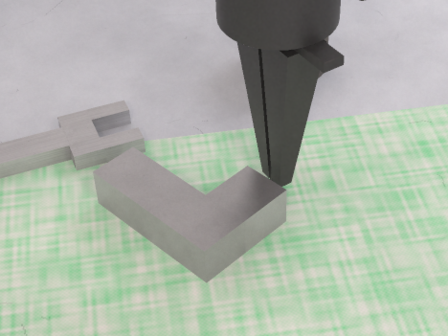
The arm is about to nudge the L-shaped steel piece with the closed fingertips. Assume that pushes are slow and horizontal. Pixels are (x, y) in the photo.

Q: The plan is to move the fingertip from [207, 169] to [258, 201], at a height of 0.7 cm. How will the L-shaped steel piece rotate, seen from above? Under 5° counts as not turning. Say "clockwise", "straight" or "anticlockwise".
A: clockwise
